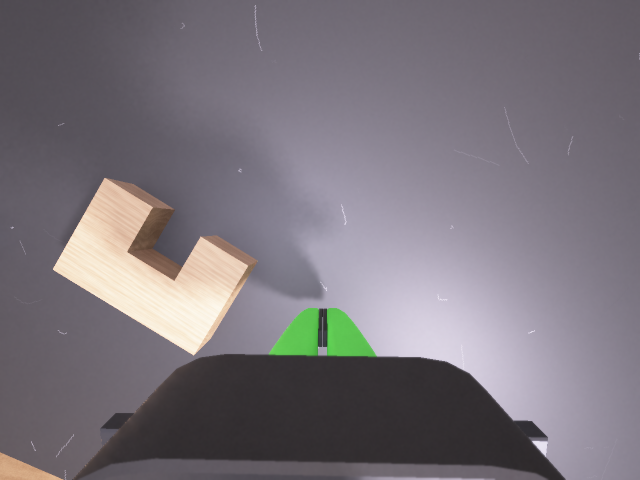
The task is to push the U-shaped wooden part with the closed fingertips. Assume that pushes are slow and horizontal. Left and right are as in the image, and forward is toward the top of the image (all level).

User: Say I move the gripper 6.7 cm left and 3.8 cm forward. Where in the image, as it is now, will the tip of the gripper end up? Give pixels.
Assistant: (195, 243)

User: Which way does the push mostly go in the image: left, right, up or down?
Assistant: left

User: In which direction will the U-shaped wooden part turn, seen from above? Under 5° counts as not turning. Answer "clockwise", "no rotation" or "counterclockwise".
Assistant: counterclockwise
